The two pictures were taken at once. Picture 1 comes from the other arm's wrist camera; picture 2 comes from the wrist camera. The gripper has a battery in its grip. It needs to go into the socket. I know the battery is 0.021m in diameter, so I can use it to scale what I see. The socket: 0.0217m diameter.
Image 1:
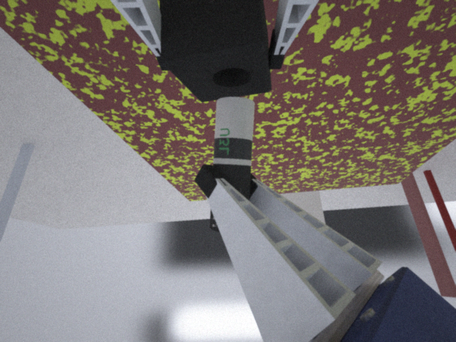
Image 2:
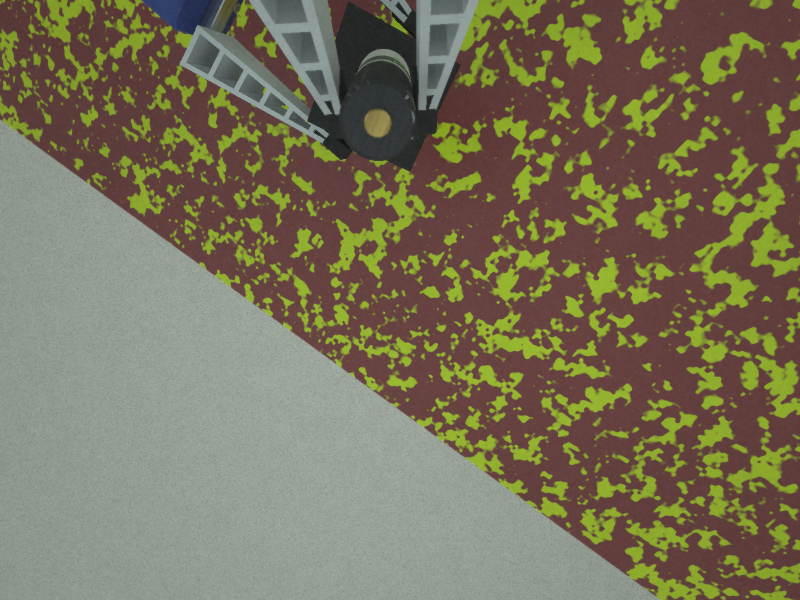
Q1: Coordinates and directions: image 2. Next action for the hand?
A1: Tilt the battery's tail end 8° up in the image, pivoting on its tip. Shift the battery 2 mm left. Then guide it straight in.
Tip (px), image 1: [235, 102]
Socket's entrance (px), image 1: [231, 78]
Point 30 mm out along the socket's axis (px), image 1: [234, 131]
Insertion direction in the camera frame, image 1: [-0.05, -0.99, 0.09]
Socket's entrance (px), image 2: [380, 79]
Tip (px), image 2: [384, 78]
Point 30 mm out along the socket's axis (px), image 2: [376, 79]
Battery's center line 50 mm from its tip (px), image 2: [380, 106]
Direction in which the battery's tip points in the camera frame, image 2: [-0.01, -0.59, 0.81]
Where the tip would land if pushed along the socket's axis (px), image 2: [385, 78]
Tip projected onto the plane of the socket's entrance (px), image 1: [234, 79]
